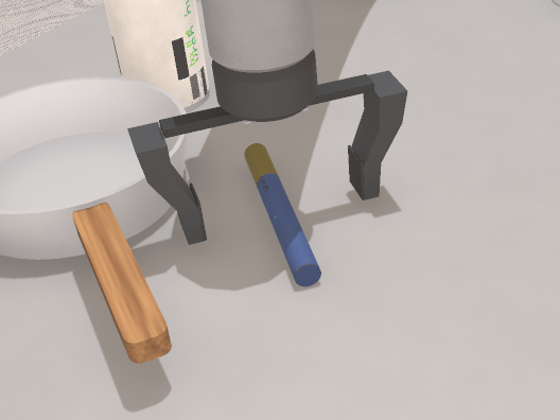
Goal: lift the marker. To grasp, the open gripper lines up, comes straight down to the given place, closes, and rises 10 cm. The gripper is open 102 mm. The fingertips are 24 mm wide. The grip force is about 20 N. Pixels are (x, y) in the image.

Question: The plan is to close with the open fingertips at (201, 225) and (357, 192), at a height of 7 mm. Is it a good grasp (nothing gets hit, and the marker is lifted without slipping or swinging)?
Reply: Yes
